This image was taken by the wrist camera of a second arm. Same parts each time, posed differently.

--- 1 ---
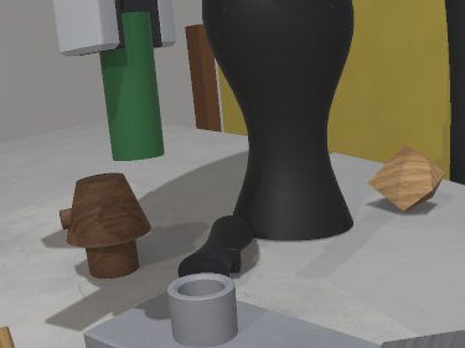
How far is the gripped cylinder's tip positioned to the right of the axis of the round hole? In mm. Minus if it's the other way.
-13
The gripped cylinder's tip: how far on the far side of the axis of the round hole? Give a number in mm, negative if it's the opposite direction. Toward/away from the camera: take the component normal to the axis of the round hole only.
-8
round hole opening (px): (200, 285)
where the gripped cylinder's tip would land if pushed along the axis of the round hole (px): (158, 300)

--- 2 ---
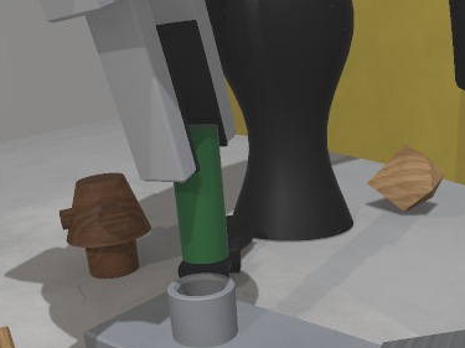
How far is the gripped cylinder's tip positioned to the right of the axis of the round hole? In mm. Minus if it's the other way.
2
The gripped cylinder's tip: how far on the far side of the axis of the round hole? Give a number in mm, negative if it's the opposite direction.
-1
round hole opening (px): (200, 285)
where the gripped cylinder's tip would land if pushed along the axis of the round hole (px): (208, 286)

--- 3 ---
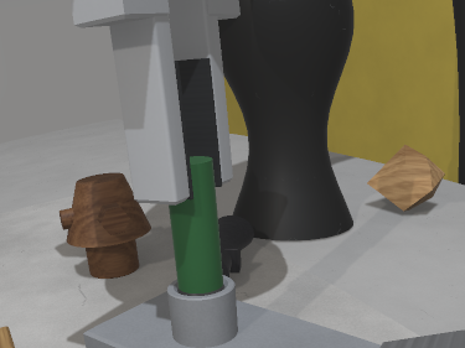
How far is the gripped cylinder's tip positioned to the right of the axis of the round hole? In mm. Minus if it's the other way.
0
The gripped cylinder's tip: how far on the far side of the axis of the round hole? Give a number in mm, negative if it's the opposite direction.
0
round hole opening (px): (200, 285)
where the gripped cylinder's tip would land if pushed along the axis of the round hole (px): (200, 285)

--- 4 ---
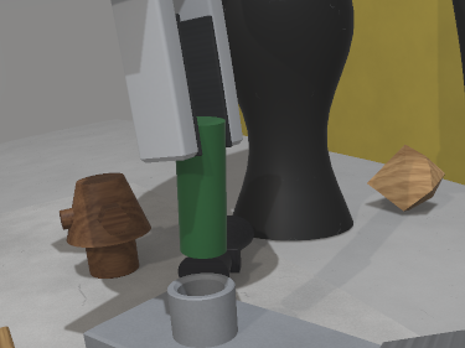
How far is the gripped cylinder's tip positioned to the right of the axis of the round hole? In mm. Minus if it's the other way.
2
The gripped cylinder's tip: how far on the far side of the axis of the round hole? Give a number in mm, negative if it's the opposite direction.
-1
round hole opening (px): (200, 285)
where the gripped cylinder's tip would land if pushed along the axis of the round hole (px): (206, 286)

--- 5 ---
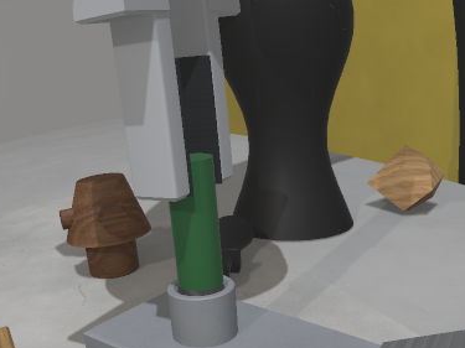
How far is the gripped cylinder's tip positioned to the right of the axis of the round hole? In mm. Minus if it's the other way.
0
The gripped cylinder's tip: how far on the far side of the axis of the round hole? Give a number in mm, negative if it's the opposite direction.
0
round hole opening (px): (200, 285)
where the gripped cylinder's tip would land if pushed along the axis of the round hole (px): (201, 284)

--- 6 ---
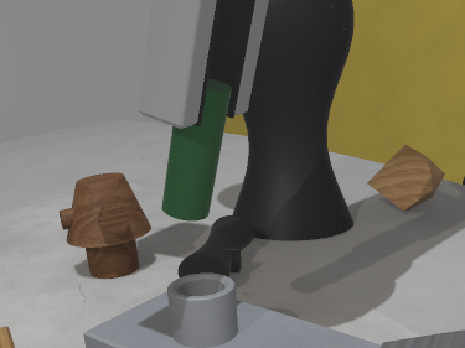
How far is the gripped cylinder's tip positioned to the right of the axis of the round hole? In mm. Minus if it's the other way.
-2
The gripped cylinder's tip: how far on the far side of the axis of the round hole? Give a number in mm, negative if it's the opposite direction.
1
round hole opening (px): (200, 285)
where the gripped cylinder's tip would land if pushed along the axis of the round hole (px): (193, 284)

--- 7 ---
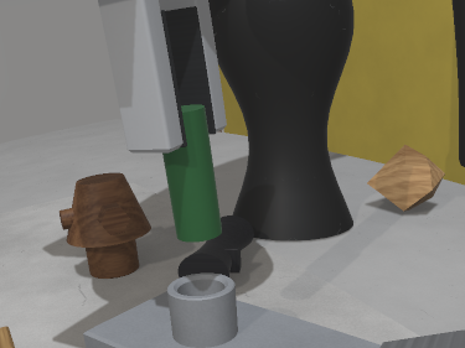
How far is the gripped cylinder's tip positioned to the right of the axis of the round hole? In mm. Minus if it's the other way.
1
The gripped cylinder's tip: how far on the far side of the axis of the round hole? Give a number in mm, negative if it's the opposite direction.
5
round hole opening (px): (200, 285)
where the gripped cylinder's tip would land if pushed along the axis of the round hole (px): (203, 279)

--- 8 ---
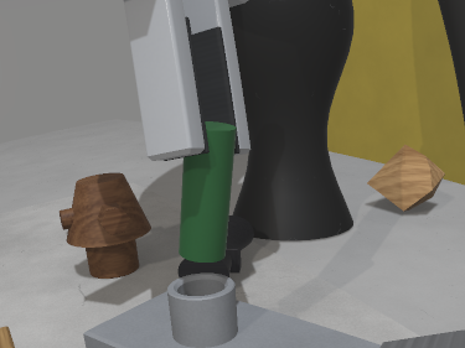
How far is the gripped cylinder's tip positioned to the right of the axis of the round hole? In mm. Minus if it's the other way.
1
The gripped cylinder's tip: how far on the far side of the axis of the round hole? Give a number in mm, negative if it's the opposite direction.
-1
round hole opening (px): (200, 285)
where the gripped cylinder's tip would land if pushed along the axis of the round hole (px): (205, 286)
